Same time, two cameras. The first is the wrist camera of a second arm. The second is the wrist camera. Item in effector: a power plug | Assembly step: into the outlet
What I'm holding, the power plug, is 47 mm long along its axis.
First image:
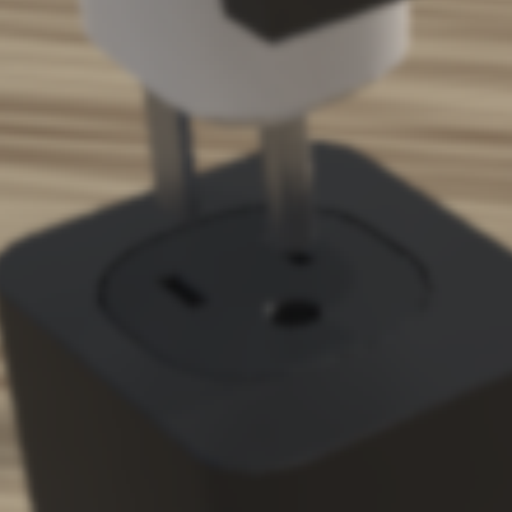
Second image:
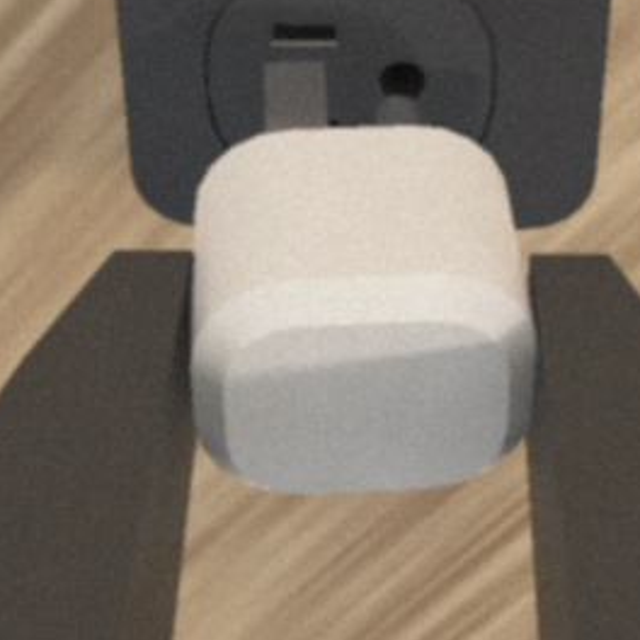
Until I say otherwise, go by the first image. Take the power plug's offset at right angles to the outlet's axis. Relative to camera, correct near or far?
Near
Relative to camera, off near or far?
Far
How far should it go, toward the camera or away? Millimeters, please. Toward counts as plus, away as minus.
+1.1 mm
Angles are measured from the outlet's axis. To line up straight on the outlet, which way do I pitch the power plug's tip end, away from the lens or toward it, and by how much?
Toward the lens, 4°
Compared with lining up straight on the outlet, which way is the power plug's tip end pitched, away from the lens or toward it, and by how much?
Away from the lens, 4°
